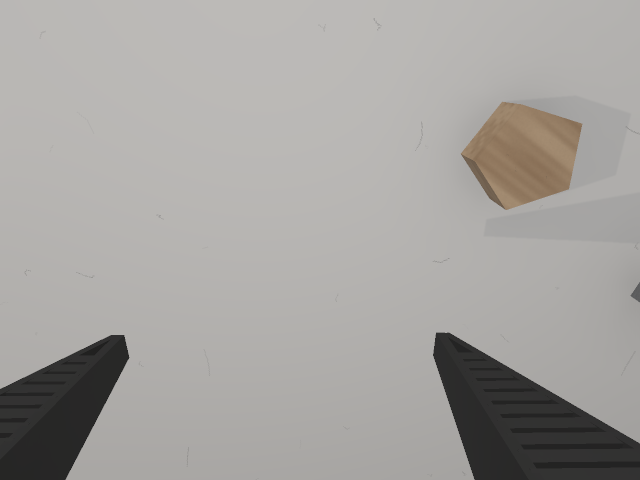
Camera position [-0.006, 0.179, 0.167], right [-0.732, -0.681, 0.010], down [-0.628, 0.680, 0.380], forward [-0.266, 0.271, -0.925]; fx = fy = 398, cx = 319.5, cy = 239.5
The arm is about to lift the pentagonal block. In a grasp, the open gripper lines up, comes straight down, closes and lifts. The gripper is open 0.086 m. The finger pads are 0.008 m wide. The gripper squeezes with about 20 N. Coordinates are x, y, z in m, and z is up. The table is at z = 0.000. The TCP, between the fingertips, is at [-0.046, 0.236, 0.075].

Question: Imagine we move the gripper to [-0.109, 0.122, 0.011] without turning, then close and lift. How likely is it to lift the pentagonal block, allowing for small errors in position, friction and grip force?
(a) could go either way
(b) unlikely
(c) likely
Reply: b

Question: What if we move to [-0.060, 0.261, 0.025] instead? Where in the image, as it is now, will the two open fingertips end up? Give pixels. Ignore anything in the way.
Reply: [175, 326] and [379, 325]

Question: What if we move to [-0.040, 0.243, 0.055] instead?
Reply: [127, 310] and [389, 308]

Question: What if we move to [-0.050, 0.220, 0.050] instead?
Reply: [200, 274] and [460, 273]

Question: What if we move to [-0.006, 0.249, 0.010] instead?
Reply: [95, 210] and [304, 209]
